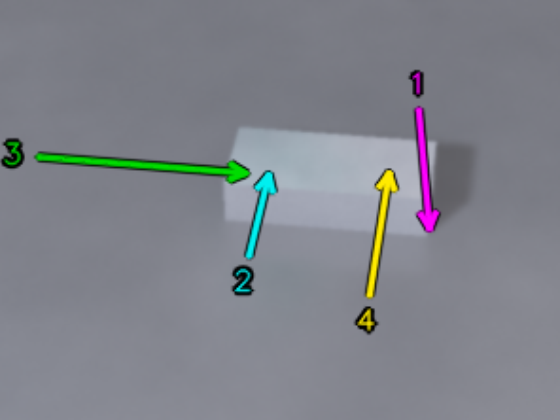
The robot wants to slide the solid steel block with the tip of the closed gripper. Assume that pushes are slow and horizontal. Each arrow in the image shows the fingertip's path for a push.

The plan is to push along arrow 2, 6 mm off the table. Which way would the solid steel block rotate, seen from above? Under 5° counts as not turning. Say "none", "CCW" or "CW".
CW
